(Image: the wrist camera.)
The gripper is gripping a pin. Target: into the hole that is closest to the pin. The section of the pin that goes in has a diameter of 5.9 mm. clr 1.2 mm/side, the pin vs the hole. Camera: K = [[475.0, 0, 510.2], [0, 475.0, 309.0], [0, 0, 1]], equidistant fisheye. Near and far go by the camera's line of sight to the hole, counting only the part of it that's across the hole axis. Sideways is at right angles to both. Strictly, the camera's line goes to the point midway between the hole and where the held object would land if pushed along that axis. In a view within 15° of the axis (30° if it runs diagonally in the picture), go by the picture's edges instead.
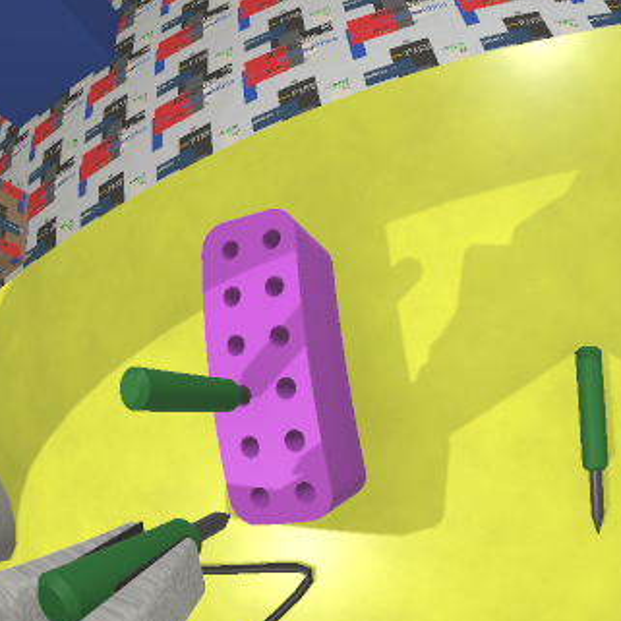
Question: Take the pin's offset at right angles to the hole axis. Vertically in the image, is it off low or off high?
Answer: Low
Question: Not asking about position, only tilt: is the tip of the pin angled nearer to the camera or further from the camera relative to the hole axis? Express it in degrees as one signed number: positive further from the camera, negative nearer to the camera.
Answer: 5
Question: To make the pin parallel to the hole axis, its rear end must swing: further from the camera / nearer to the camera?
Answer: further
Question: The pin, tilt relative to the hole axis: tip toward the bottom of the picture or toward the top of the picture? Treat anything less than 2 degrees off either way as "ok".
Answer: up
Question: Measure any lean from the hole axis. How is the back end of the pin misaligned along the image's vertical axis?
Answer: Tilted down
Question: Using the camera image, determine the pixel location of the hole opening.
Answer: [260, 497]
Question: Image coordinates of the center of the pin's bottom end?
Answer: [229, 514]
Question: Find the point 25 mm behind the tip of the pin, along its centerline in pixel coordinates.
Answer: [194, 533]
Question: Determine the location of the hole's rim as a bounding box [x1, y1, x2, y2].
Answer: [250, 487, 269, 508]
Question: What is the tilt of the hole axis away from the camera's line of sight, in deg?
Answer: 30
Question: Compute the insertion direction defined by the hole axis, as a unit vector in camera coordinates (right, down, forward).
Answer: [-0.05, 0.19, 0.98]
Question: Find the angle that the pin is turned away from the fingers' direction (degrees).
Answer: 14
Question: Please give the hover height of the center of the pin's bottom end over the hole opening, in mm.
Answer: 26
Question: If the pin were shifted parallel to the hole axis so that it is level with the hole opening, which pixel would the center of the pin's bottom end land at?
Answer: [263, 501]
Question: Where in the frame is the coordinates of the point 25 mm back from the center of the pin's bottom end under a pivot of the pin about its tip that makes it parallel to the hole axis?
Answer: [186, 532]
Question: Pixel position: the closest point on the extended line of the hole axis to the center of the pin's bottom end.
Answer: [225, 511]
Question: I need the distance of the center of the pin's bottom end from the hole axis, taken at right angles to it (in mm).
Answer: 2
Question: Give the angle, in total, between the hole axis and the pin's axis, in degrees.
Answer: 6
